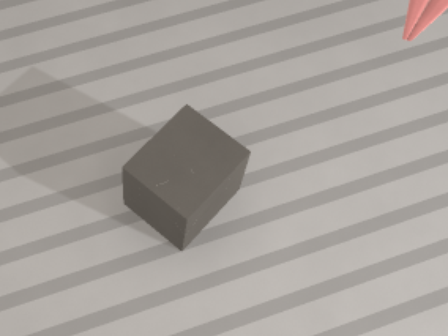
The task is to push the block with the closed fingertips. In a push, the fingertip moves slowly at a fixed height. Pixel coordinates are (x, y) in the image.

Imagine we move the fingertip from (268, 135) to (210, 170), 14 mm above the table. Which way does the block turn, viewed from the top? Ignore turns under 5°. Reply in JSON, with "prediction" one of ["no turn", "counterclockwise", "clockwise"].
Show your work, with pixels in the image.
In the image, it goes mostly left.
The center of mass is at (184, 178). Projected to the push's height, it's at (183, 185).
The push's line passes through the center of mass.
Pushing left, through the center of mass, slides it with almost no turn.
Answer: {"prediction": "no turn"}
